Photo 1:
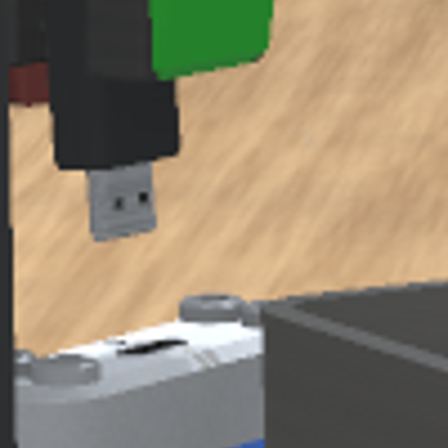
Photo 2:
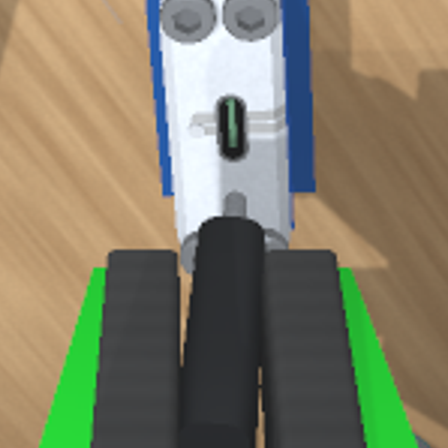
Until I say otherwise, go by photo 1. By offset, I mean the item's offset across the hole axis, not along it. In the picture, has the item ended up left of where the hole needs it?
Yes
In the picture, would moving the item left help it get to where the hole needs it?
No
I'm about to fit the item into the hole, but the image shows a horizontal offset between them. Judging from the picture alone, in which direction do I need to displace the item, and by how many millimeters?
Right, 2.2 mm.
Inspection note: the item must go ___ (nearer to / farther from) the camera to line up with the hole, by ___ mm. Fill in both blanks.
Farther from, 3.5 mm
